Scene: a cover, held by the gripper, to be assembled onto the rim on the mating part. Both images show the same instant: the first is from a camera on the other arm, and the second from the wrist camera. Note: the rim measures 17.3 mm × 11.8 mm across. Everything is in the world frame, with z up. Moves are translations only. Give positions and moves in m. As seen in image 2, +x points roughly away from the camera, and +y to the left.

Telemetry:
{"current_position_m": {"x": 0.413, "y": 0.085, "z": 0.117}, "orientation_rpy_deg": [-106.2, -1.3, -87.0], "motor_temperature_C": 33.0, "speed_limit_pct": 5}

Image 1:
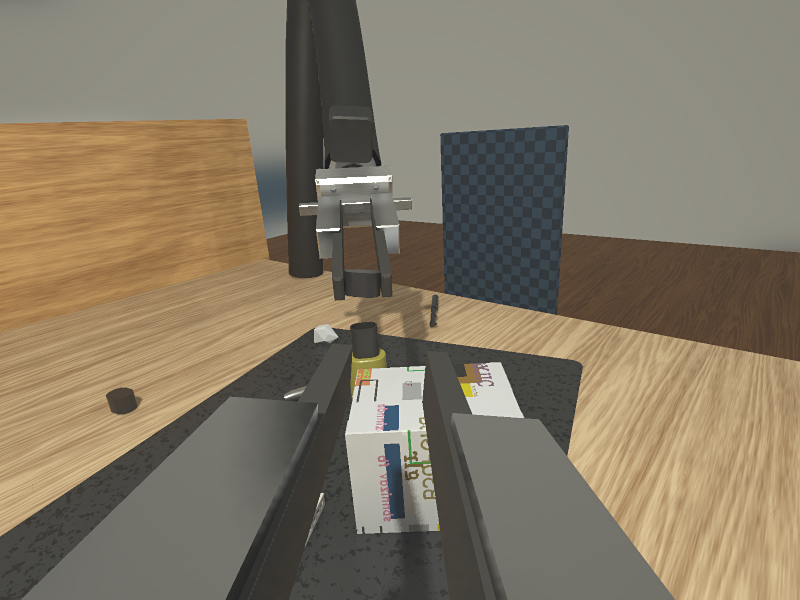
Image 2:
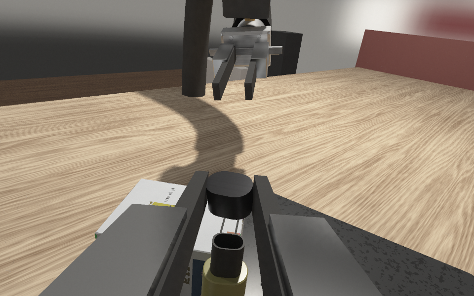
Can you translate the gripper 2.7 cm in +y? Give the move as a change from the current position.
{"x": 0.000, "y": 0.027, "z": 0.000}

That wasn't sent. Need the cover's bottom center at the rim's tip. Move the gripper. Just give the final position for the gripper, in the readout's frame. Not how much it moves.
{"x": 0.411, "y": 0.084, "z": 0.096}
